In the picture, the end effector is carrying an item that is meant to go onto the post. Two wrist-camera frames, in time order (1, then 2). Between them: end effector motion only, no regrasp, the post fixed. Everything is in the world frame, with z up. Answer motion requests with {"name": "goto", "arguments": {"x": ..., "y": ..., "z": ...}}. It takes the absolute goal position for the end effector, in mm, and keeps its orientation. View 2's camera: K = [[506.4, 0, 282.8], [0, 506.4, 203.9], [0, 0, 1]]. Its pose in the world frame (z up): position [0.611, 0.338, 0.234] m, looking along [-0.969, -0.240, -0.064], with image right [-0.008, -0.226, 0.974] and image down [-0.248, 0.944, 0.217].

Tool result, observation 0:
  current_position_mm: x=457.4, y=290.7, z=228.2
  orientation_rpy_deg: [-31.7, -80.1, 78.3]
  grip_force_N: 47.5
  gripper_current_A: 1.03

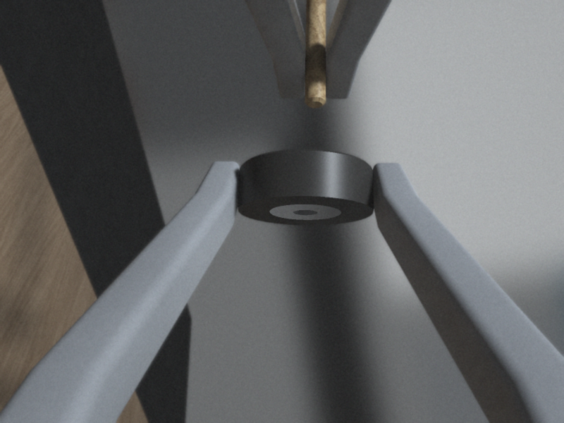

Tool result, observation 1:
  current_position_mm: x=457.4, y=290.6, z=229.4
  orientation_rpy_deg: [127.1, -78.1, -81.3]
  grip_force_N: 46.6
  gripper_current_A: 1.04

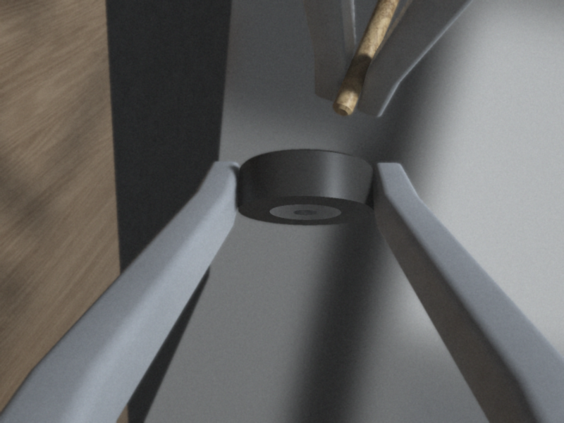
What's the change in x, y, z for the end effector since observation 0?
x=0.0, y=-0.1, z=1.2

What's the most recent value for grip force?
46.6 N

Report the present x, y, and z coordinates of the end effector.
x=457.4, y=290.6, z=229.4
